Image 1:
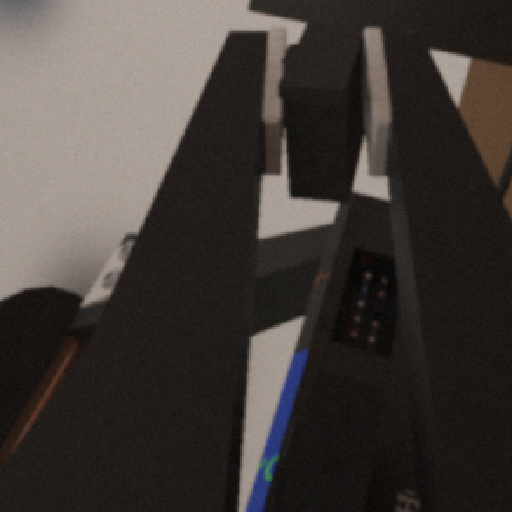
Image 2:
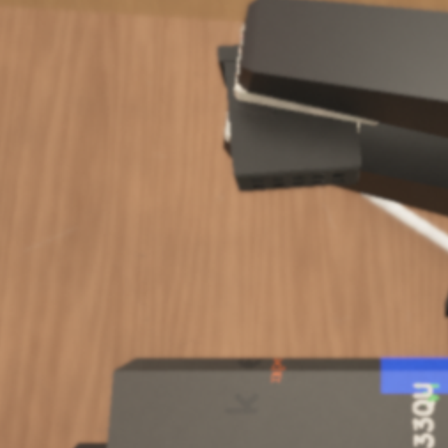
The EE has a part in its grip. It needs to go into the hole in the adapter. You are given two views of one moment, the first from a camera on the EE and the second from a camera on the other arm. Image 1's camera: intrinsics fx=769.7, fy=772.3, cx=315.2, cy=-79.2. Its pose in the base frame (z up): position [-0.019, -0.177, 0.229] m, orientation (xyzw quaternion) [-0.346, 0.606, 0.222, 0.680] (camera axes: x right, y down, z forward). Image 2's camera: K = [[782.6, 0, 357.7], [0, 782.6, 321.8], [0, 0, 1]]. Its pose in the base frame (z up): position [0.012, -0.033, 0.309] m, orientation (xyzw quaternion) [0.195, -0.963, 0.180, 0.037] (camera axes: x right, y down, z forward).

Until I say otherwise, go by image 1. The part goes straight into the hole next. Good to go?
Not yet. Swing the part's tail end 9° right and 6° towards the camera, pivoting on its leading end. Turn it 3° clockwise, as seen from its tail end. Move the part 8 mm right and 1 mm towards the camera. Then push it straight in.
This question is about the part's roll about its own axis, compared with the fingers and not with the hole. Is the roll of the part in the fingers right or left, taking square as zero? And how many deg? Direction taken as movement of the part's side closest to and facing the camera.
11° left
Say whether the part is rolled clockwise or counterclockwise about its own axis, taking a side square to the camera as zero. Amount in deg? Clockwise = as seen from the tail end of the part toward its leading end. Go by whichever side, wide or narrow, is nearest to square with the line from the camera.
12° clockwise
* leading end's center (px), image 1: (330, 164)
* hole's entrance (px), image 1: (371, 298)
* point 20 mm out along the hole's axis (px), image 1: (390, 193)
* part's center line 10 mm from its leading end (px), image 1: (327, 97)
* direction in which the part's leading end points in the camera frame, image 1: [0.05, 0.95, 0.31]
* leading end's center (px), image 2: (298, 180)
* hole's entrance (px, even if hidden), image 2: (300, 368)
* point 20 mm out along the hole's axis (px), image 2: (302, 223)
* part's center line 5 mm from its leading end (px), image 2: (295, 142)
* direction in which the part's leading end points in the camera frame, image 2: [0.09, 0.99, -0.09]
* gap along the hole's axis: 22 mm
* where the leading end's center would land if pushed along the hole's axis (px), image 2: (294, 354)
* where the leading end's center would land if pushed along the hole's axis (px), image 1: (314, 282)
